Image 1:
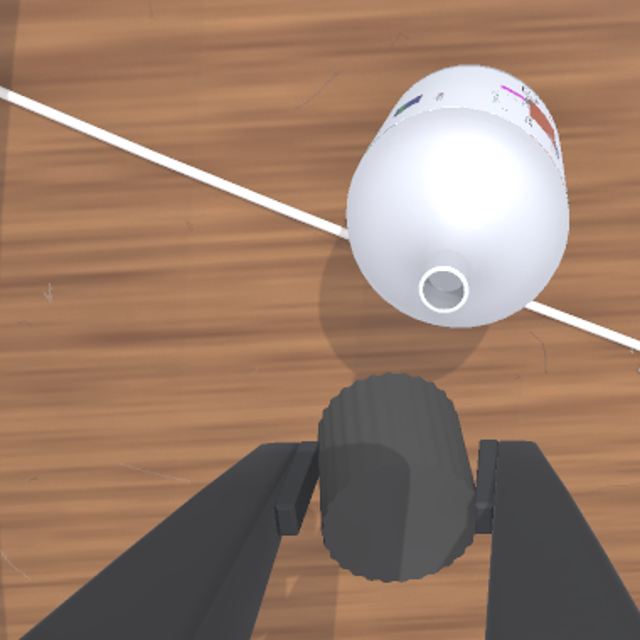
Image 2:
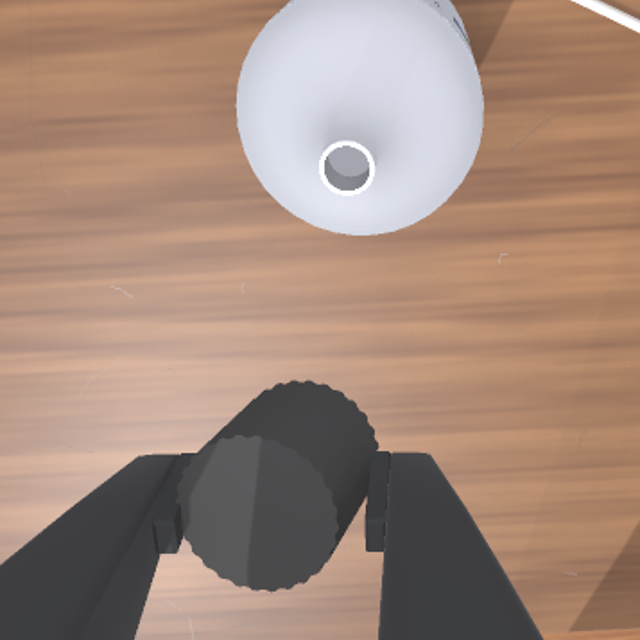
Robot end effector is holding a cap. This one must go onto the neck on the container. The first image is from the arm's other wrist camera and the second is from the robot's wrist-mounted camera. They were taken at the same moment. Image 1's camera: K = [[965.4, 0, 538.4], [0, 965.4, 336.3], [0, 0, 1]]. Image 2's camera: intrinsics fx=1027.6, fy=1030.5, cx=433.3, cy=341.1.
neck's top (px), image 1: [443, 290]
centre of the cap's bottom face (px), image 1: [389, 430]
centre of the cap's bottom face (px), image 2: [307, 450]
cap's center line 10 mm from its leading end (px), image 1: [396, 479]
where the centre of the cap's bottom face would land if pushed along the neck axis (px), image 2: [349, 234]
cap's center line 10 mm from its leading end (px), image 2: [281, 483]
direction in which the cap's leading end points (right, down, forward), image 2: [0.19, -0.28, 0.94]
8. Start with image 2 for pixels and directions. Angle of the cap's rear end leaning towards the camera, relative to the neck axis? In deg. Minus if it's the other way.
5
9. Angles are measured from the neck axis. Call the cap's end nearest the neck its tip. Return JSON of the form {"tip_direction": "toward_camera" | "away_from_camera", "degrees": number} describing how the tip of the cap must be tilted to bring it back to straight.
{"tip_direction": "toward_camera", "degrees": 5}
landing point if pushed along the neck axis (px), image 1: [440, 231]
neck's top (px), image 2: [346, 168]
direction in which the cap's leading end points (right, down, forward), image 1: [-0.21, -0.52, 0.83]
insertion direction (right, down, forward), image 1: [-0.01, -0.41, 0.91]
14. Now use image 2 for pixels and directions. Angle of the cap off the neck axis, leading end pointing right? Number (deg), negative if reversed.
13
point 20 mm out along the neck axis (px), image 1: [435, 327]
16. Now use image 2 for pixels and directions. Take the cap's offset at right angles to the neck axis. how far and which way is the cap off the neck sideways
3 mm right
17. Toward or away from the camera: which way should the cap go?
Toward the camera
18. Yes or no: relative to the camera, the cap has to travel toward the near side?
Yes
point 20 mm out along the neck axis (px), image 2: [339, 198]
